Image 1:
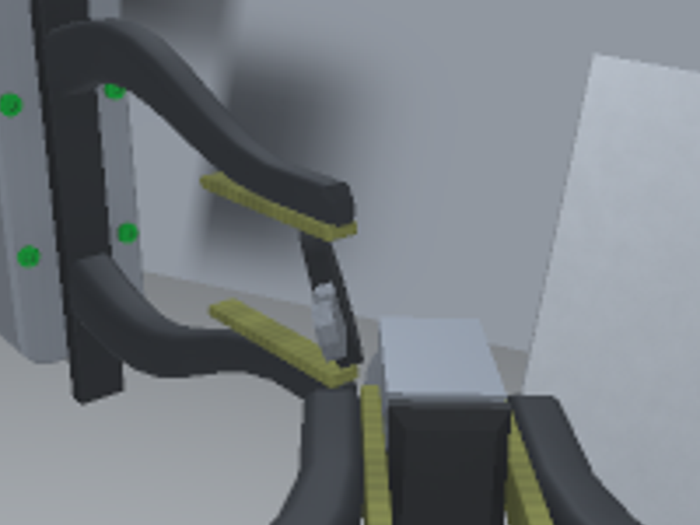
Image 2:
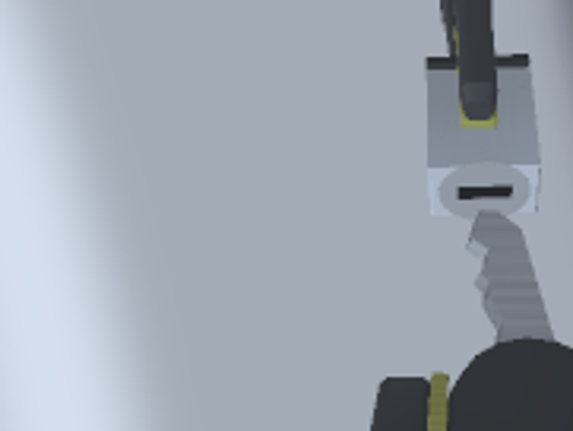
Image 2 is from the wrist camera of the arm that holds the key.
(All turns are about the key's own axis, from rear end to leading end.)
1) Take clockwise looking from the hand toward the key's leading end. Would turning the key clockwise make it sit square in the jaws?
no

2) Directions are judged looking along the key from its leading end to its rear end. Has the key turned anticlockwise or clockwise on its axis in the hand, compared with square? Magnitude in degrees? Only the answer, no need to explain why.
15.7° anticlockwise

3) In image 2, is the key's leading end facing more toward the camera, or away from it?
away

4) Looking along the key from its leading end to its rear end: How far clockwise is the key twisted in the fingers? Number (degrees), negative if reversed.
-15.7
